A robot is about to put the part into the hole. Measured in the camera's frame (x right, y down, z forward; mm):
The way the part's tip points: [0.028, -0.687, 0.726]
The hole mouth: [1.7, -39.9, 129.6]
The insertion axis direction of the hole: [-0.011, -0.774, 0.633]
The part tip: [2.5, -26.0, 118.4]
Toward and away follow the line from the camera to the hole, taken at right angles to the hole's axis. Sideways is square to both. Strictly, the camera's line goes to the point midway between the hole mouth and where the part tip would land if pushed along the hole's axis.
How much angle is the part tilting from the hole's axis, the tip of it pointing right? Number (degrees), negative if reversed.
2

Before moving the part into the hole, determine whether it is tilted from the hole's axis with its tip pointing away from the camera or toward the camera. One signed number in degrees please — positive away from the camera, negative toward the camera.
7

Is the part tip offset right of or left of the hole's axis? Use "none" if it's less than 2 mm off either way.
none
